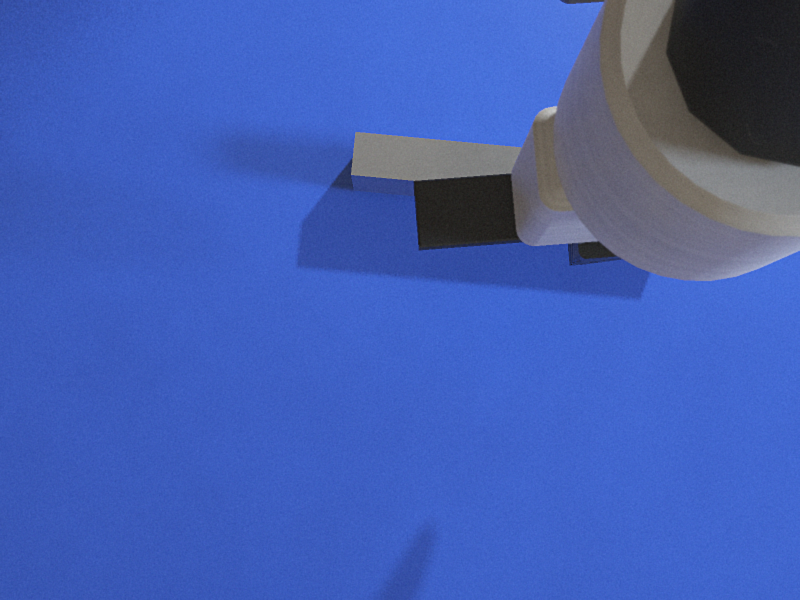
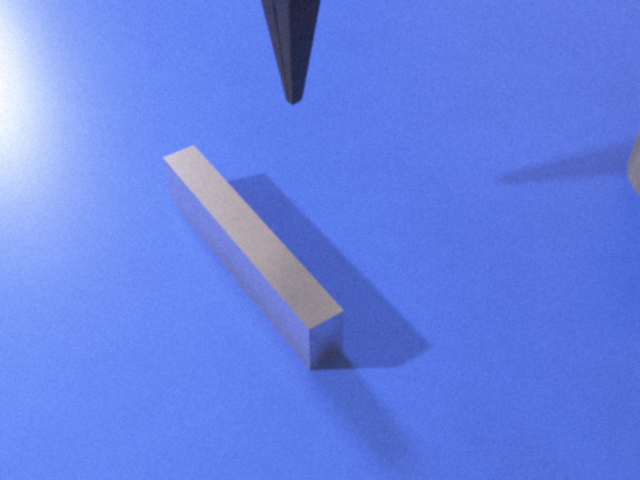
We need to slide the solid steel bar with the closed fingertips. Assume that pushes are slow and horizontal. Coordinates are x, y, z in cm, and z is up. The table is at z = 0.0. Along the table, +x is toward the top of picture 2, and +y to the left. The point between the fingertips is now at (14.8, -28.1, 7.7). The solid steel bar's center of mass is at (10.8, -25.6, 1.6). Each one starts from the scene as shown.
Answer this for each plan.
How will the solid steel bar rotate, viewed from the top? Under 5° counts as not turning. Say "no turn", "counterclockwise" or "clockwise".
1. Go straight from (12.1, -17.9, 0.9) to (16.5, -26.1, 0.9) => clockwise
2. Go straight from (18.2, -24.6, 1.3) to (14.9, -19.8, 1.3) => counterclockwise
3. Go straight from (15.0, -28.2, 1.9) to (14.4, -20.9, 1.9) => counterclockwise
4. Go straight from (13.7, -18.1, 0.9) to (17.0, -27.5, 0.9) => clockwise
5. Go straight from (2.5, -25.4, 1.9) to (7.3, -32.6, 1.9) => counterclockwise
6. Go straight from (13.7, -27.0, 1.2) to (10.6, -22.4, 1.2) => counterclockwise
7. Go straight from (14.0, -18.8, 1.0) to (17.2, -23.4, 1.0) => clockwise
